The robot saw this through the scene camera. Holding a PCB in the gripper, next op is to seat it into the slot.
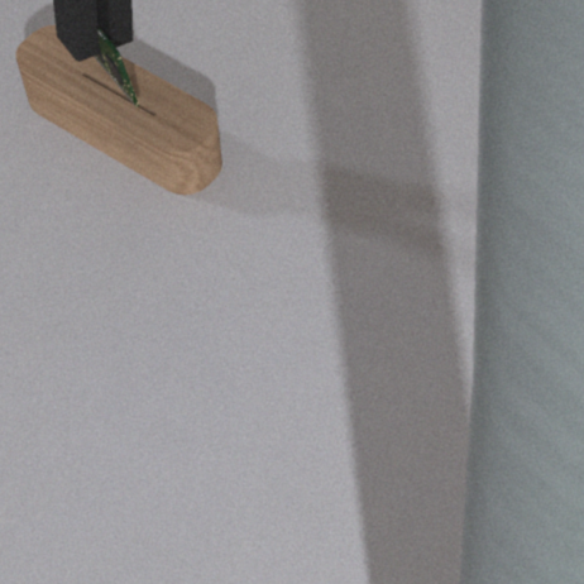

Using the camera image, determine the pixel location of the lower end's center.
[113, 77]
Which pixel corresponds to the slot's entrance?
[119, 93]
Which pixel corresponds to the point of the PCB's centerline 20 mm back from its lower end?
[100, 43]
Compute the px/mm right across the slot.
2.5
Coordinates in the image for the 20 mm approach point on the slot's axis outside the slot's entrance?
[111, 57]
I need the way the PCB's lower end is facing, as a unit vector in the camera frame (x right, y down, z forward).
[0.02, 0.40, 0.91]
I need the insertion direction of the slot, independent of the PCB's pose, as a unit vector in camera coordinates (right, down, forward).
[-0.07, 0.49, 0.87]
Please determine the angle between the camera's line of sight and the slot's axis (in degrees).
44°
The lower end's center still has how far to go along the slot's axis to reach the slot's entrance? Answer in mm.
8 mm
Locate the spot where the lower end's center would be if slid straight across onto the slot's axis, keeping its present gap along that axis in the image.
[116, 79]
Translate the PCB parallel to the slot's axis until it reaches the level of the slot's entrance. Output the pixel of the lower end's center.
[116, 92]
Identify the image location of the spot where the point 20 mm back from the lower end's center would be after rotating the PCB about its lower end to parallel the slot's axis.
[105, 39]
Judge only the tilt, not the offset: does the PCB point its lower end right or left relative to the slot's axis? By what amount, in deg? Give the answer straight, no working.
right, 7°
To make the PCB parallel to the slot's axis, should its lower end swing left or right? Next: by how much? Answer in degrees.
left, 7°
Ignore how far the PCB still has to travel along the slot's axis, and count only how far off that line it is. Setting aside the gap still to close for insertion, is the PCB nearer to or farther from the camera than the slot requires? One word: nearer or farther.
farther
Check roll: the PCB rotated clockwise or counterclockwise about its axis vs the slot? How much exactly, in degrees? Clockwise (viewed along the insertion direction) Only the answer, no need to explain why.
clockwise, 19°
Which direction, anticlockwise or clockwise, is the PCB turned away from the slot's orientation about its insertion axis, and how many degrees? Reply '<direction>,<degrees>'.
clockwise,19
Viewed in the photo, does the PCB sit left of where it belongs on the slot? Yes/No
Yes
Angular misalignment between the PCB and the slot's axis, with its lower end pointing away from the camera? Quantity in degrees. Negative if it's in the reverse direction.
4
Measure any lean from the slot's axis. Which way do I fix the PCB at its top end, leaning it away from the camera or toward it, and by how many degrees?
Away from the camera, 4°
